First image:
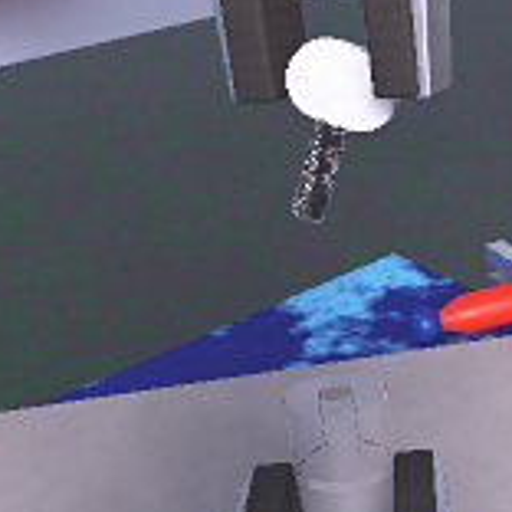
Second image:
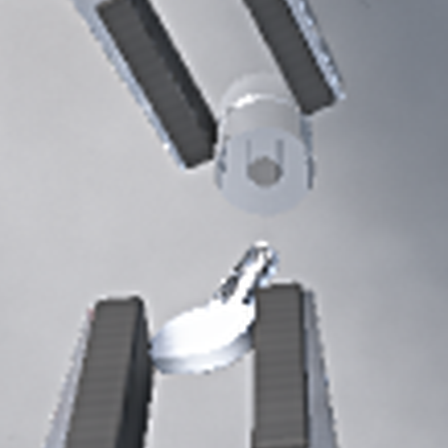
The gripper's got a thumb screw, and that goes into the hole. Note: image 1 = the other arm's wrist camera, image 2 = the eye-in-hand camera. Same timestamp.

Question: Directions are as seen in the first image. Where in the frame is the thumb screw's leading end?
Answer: x=308, y=214
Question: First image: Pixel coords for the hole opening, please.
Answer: x=335, y=392
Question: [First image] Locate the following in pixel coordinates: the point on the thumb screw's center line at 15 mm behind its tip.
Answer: x=334, y=117
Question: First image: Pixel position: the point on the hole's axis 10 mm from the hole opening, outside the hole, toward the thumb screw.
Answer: x=328, y=333
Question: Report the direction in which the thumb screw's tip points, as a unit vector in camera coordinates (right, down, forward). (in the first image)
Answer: [-0.31, 0.85, 0.43]
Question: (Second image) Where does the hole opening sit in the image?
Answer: x=264, y=172
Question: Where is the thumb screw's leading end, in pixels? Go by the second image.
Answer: x=264, y=257
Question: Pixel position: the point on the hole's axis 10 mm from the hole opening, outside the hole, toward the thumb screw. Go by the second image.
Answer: x=264, y=201
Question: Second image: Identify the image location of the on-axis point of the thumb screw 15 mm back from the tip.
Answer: x=219, y=318
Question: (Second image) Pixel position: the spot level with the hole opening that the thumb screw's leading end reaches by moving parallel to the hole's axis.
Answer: x=264, y=165
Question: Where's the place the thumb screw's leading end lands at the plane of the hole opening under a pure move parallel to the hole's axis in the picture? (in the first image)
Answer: x=332, y=396
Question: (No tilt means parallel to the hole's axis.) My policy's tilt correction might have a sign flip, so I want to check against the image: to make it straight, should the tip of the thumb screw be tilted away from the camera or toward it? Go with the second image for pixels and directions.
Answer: The tip should be tilted away from the camera.
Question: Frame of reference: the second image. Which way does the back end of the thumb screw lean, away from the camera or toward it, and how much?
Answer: Away from the camera, 4 degrees.
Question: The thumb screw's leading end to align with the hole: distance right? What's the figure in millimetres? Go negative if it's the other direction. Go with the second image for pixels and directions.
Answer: 0.1
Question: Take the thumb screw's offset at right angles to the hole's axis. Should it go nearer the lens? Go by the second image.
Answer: No
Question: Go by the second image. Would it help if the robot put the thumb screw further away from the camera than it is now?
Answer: Yes
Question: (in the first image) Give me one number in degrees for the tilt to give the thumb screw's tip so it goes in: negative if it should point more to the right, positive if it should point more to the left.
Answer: -21°
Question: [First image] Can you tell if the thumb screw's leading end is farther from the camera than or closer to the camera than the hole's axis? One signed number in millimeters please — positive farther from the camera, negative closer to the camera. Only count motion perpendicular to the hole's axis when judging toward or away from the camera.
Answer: -1.1
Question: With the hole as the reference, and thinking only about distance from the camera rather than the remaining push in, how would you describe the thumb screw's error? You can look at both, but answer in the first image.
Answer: Closer to the camera than the target
